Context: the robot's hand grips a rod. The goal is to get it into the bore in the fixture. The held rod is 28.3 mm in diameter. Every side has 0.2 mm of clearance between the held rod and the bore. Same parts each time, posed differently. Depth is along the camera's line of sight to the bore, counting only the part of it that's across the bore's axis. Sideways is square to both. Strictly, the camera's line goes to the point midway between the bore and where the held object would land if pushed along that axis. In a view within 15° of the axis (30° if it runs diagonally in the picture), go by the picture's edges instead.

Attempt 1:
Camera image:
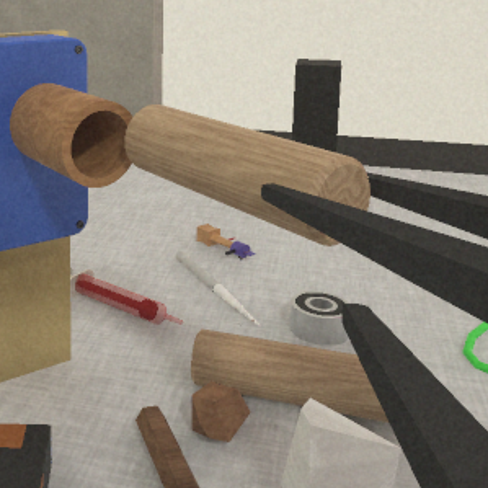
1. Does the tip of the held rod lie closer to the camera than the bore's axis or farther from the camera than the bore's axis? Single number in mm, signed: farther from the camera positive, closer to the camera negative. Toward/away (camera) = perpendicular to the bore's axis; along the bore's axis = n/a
18
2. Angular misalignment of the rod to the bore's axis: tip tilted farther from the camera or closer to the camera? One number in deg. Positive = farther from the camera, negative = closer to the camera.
0
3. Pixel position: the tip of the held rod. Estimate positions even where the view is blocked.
(150, 136)
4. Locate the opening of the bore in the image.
(101, 144)
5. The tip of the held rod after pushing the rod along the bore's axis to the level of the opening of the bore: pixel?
(143, 134)

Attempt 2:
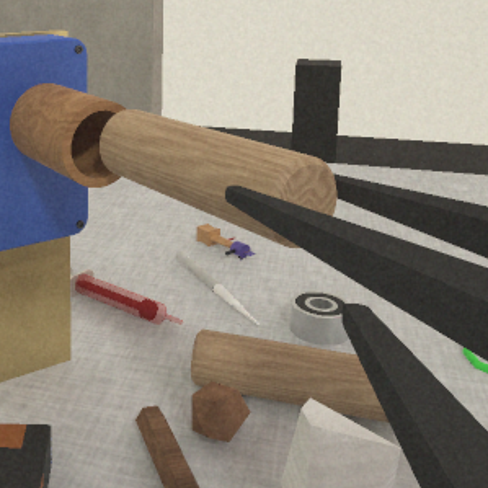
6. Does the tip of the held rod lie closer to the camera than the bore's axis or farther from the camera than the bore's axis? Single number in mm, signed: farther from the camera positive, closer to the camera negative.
10
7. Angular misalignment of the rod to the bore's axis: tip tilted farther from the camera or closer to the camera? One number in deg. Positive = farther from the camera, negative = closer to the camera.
2
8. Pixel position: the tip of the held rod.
(126, 141)
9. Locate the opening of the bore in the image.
(101, 144)
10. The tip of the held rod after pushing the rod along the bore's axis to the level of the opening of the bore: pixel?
(123, 140)

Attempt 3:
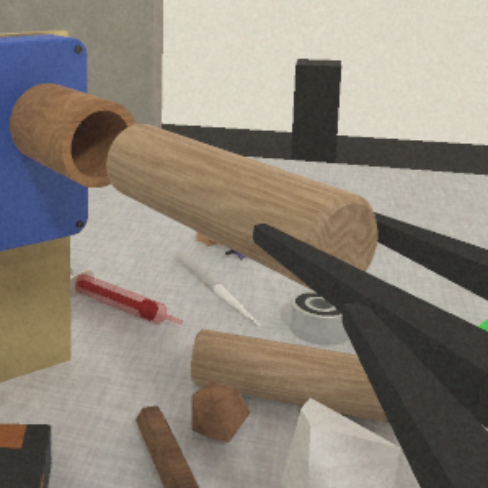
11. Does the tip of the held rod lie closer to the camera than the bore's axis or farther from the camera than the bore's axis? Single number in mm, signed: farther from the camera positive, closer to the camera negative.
0
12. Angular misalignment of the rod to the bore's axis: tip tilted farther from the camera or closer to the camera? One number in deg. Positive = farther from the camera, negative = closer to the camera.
0
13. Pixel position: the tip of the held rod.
(135, 158)
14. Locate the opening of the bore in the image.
(101, 144)
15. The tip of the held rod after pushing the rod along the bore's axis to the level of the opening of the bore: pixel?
(101, 144)

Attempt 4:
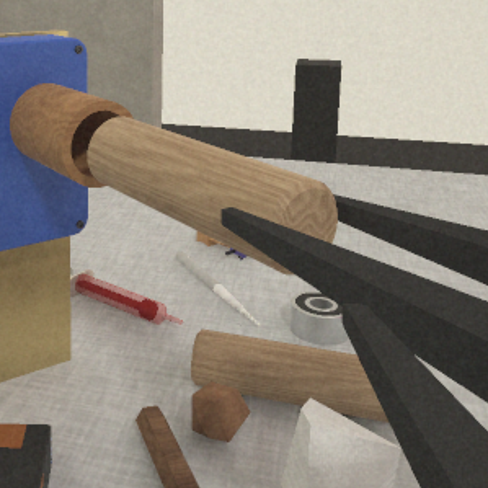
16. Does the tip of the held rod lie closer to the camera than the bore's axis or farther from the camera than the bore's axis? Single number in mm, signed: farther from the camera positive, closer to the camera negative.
0
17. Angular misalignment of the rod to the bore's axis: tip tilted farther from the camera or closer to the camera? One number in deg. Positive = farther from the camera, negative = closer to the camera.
0
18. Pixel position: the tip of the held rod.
(115, 150)
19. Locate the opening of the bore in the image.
(101, 144)
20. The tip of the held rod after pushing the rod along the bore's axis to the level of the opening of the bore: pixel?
(101, 144)

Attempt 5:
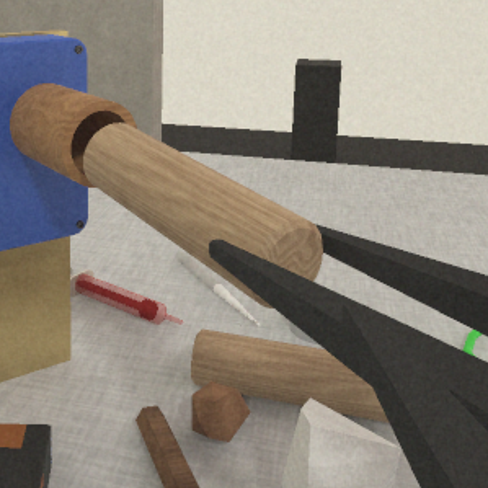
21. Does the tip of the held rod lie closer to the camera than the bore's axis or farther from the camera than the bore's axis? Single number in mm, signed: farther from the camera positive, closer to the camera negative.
1
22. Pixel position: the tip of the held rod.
(111, 154)
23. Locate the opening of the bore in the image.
(101, 144)
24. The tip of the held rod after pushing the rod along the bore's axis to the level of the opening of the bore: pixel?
(101, 150)

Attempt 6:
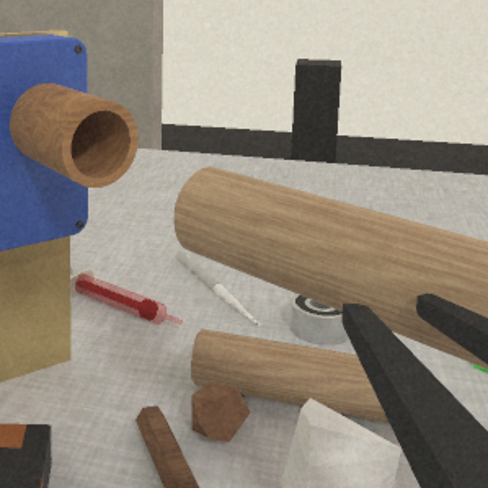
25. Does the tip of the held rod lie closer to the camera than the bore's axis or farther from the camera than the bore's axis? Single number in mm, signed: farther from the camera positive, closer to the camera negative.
-3
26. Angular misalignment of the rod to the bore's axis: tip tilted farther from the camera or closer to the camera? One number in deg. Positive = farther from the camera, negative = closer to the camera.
-9
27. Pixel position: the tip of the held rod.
(199, 207)
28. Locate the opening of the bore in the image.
(101, 144)
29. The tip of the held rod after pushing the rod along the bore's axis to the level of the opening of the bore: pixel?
(88, 157)
